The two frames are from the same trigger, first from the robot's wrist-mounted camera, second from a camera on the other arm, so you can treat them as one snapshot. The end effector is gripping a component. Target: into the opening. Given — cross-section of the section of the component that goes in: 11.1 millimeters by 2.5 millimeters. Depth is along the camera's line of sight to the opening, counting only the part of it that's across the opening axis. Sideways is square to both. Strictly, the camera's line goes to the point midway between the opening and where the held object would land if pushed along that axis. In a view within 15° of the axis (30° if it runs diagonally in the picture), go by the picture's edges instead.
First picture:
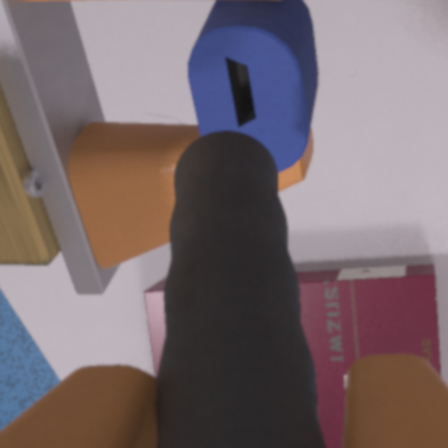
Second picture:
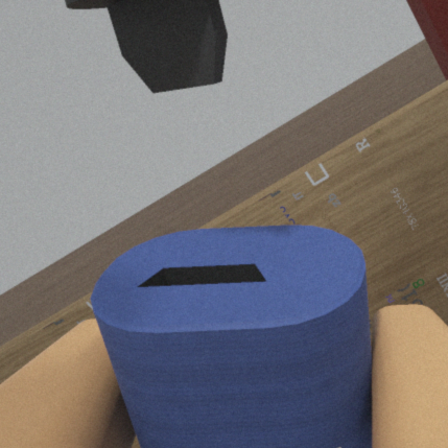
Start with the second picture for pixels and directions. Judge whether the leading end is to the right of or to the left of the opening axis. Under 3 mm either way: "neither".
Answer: neither
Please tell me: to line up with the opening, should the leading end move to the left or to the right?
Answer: left
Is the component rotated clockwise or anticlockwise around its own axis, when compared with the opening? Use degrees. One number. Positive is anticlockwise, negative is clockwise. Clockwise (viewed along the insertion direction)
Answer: -32
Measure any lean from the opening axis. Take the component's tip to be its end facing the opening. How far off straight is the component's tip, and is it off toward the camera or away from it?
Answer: 13°, toward the camera
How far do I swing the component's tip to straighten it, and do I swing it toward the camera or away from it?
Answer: 13°, away from the camera
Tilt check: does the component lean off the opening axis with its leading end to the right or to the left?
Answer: right
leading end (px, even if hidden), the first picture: (225,162)
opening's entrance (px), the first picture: (241,92)
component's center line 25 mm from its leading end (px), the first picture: (229,238)
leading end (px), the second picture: (190,87)
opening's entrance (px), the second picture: (205,274)
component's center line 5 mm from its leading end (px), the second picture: (172,22)
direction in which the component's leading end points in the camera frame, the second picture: [0.18, 0.92, 0.34]
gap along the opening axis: 18 mm
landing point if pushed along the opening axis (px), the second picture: (228,273)
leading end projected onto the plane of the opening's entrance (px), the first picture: (244,105)
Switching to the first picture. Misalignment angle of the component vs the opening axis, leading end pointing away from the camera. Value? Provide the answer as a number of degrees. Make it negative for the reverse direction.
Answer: +12
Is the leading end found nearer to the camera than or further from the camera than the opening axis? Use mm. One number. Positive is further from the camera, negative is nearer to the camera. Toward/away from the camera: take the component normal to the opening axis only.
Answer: +2
